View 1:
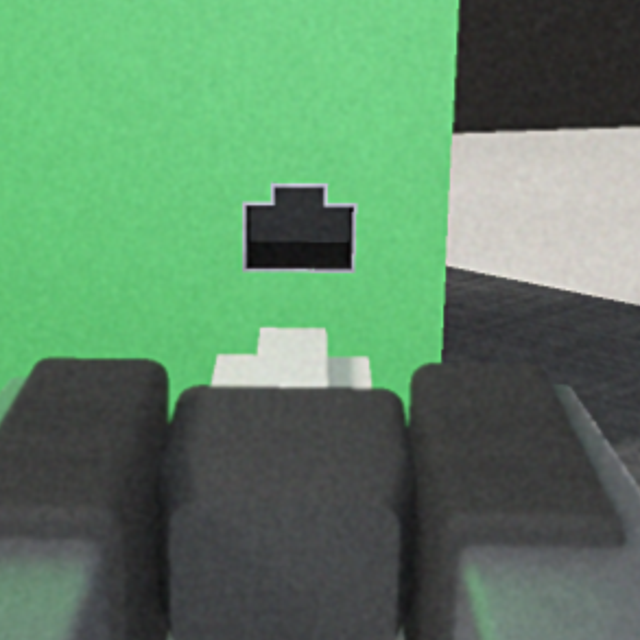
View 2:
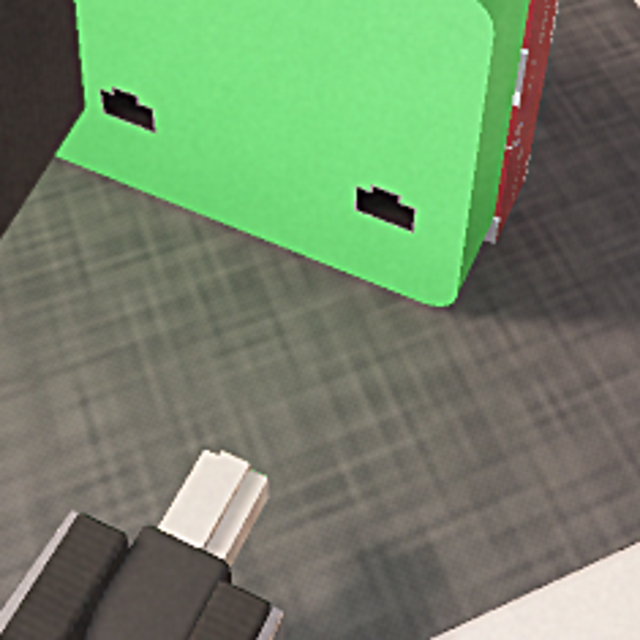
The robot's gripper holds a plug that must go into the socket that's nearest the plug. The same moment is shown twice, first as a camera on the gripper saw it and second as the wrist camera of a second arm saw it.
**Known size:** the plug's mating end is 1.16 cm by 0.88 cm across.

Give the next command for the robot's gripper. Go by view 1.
It's lined up and straight, so push it straight in.
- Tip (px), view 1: (292, 395)
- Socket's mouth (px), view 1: (298, 237)
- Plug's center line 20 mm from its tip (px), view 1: (288, 489)
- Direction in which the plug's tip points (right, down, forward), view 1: [0.02, -0.35, 0.94]
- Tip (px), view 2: (237, 471)
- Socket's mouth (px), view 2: (384, 209)
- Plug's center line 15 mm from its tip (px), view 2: (189, 556)
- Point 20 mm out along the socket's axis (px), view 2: (340, 288)
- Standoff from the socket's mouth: 59 mm
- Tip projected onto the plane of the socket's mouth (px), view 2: (384, 209)
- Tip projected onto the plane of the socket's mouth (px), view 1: (299, 239)

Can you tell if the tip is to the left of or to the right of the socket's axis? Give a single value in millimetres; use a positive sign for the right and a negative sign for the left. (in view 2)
0
